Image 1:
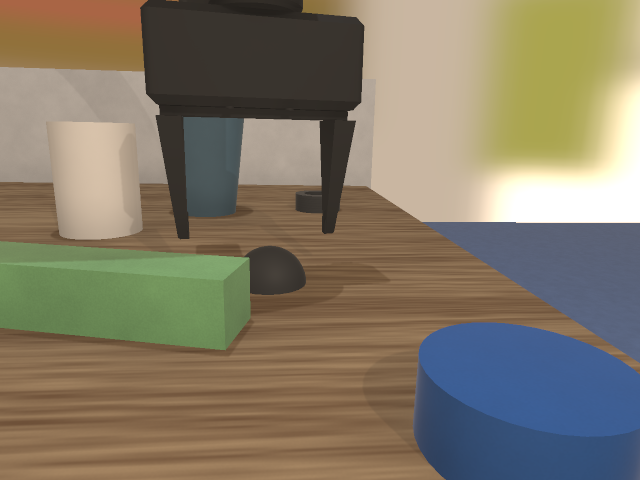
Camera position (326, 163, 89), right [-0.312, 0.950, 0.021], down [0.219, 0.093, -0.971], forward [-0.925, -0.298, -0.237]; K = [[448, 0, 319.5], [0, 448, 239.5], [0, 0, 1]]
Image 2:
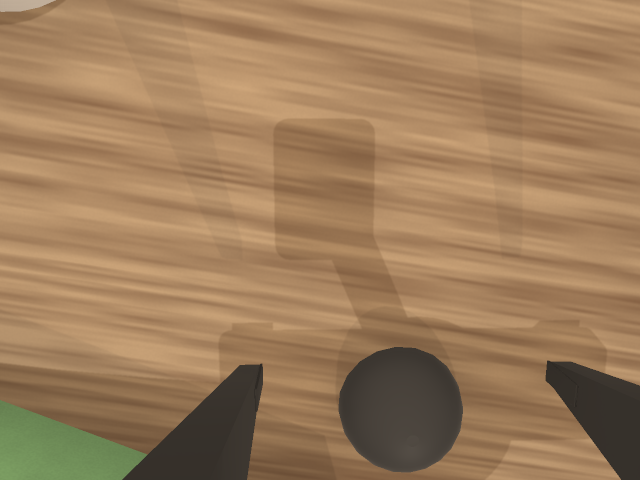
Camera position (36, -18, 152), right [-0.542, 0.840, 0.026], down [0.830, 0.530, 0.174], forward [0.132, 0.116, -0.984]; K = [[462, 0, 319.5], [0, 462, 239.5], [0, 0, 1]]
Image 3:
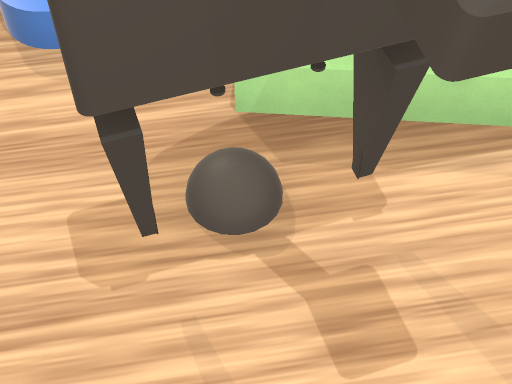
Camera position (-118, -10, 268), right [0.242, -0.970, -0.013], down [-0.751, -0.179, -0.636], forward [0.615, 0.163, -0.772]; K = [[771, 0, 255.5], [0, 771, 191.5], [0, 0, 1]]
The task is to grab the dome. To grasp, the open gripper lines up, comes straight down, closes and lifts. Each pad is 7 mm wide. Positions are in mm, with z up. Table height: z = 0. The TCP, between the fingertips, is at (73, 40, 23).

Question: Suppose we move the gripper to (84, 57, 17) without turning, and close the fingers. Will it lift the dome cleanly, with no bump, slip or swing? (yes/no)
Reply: no

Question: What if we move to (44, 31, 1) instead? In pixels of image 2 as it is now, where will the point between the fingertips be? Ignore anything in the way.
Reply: (418, 261)

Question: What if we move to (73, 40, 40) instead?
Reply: (418, 399)
